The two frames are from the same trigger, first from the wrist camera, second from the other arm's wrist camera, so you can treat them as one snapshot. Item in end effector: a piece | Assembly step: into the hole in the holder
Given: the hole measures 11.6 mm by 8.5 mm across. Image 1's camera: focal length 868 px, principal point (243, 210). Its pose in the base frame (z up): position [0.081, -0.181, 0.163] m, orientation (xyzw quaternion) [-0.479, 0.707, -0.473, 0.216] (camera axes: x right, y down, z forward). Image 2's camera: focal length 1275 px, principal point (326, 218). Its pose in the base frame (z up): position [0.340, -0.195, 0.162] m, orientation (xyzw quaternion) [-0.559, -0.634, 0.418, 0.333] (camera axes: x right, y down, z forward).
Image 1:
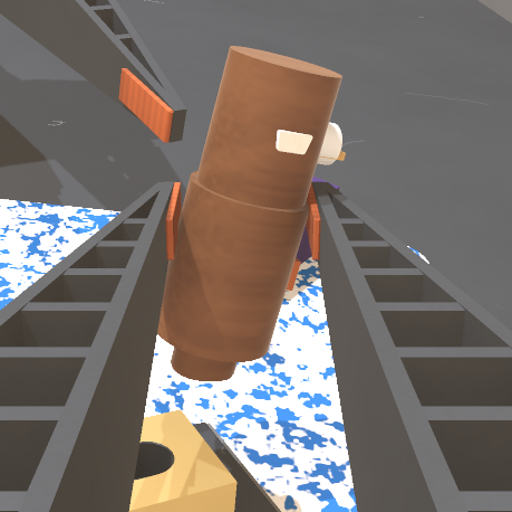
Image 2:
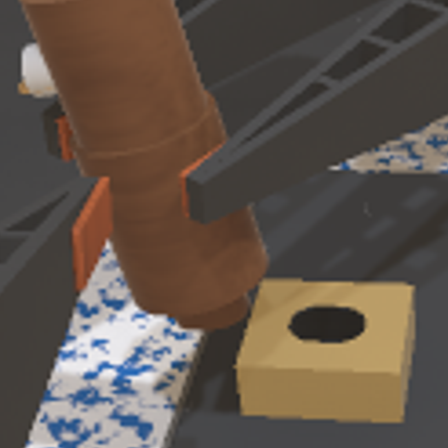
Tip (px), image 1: (201, 369)
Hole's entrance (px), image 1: (137, 460)
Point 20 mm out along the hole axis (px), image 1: (142, 347)
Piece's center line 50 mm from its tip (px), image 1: (280, 84)
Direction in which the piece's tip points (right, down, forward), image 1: [-0.26, 0.93, 0.27]
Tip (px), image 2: (213, 313)
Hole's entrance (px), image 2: (327, 323)
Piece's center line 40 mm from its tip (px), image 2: (123, 70)
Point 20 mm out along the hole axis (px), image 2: (318, 216)
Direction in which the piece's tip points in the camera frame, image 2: [0.25, 0.83, 0.50]
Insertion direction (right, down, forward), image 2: [0.07, 0.83, 0.56]
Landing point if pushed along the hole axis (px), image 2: (220, 357)
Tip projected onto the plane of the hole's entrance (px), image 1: (198, 411)
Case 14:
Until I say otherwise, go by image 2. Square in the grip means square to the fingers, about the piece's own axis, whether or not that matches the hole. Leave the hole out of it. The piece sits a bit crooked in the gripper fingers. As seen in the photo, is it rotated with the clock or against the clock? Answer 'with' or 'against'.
against
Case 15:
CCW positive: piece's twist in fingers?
+26°
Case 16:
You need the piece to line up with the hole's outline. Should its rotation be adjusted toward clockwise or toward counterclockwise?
It should be adjusted toward counterclockwise.
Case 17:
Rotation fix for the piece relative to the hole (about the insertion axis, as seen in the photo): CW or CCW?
CCW
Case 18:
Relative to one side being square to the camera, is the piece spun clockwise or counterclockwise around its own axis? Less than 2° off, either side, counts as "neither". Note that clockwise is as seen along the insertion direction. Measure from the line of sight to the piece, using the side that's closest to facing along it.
Clockwise
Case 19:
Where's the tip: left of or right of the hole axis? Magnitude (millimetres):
Left, 16.6 mm
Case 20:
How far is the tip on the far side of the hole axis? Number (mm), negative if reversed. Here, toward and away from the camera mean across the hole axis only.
-4.9
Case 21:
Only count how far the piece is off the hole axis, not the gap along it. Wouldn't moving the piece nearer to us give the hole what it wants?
No
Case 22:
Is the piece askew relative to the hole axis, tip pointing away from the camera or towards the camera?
Towards
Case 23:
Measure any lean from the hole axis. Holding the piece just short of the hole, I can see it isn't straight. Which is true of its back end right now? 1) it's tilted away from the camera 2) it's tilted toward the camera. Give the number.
1
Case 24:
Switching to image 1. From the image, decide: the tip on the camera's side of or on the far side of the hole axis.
Far side
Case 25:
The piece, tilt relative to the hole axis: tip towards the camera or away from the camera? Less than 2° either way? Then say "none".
Towards
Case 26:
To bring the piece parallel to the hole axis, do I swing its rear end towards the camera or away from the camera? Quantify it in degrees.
Towards, 3°
